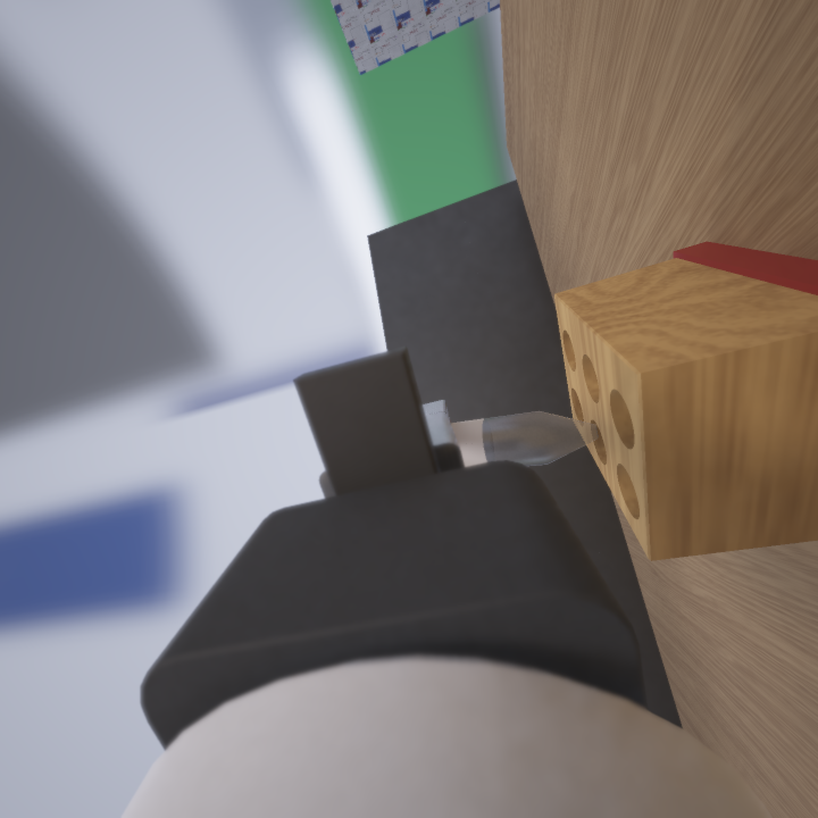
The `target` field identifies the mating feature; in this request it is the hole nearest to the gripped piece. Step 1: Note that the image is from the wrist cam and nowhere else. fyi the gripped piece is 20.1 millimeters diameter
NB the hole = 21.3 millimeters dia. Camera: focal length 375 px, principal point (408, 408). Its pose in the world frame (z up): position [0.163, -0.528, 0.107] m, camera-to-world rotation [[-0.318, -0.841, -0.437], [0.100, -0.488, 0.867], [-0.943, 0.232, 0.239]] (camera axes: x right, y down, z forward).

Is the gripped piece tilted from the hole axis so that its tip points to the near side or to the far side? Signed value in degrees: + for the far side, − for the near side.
-8
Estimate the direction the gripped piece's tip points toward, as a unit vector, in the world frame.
[0.00, -0.17, -0.99]
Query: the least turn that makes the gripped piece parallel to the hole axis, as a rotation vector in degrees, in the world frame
[10, 0, 0]
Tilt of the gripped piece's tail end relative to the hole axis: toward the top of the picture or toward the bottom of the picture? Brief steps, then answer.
Tip at (596, 431)
30 mm back along its center line: (511, 441)
If it were straight, that would be at (511, 448)
The difference has a component of 7.8 px toward the top of the picture
At about 2.66 px/mm, that's 7.8 / 2.66 = 2.9 mm
Its tail end leans asin(2.9 / 30) = 6° that way, so its tip points toward the bottom of the picture
=> up
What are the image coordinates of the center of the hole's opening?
(621, 419)
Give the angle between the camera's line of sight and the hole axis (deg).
75°
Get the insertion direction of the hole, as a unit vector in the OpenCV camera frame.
[0.94, -0.23, -0.24]
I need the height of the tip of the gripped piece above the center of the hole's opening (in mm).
8.0 mm
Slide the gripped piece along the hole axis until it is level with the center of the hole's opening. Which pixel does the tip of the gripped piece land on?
(621, 426)
